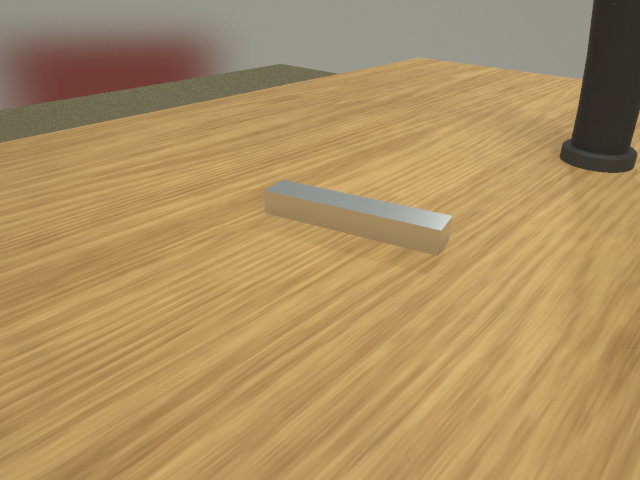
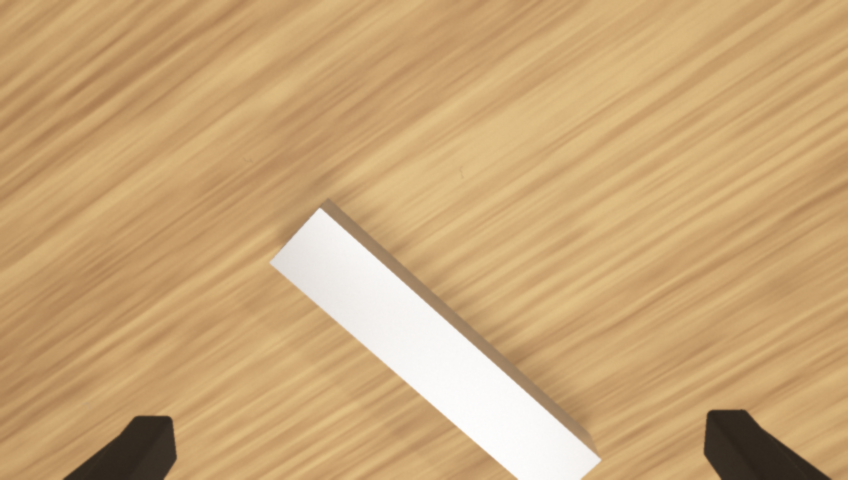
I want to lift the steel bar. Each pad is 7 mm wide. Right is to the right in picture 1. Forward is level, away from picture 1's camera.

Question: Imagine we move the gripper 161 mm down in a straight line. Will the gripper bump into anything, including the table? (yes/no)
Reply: no
